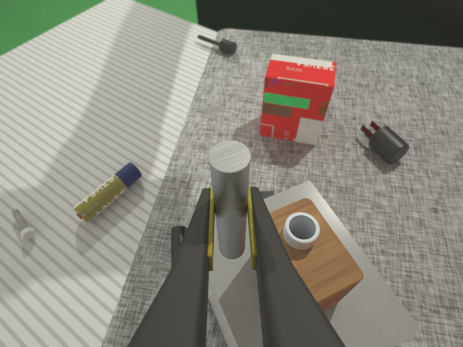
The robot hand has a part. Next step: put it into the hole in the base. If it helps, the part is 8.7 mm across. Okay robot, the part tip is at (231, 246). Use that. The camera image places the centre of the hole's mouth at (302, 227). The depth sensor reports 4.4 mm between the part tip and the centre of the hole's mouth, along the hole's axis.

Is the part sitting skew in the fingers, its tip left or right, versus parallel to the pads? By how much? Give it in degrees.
0.0°
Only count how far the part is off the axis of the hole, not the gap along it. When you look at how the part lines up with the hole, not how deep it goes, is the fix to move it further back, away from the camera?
Yes
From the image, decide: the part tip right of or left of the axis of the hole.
Left
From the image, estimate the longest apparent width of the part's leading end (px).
26 px
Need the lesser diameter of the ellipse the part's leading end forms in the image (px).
25 px
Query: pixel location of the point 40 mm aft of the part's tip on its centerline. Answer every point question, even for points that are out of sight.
(230, 177)
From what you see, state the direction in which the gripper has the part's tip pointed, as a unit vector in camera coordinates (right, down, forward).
[0.01, 0.58, 0.81]
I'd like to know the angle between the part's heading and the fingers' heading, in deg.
73.5°
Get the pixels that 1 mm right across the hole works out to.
2.8
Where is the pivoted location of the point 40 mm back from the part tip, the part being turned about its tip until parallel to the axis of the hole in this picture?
(230, 177)
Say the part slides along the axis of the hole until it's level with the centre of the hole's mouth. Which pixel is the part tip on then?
(232, 251)
